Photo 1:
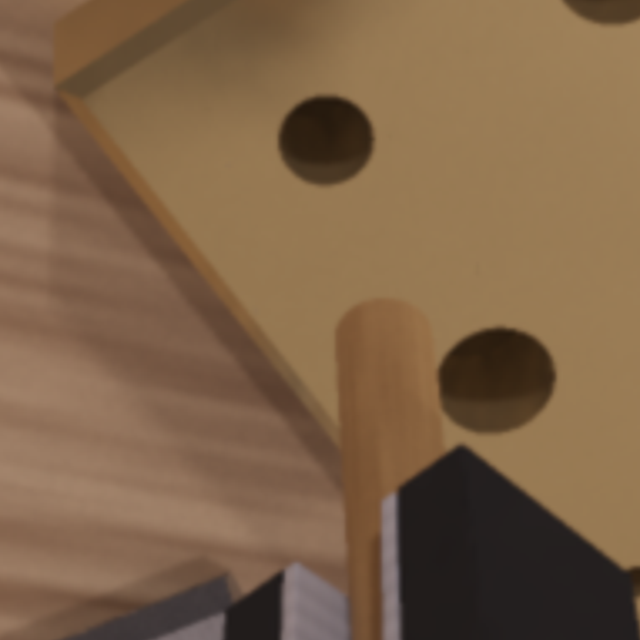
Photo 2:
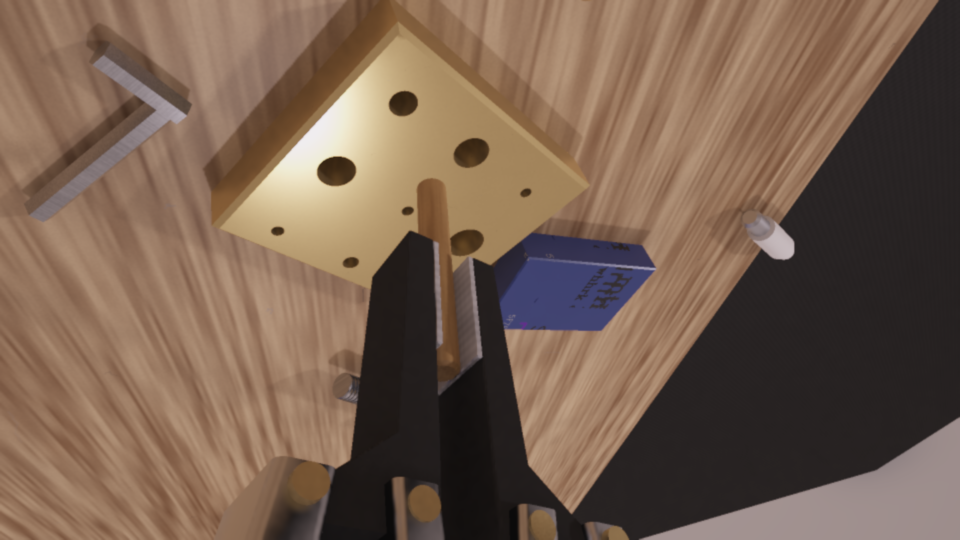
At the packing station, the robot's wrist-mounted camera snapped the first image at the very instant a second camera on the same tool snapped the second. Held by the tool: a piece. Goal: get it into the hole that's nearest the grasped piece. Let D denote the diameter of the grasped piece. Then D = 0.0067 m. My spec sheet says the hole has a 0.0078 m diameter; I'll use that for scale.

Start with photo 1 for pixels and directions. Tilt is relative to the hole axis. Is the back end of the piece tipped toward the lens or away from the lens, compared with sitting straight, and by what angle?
Away from the lens, 9°
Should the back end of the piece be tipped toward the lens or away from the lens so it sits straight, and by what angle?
Toward the lens, 9°
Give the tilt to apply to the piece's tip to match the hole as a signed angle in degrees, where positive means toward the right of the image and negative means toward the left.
-6°
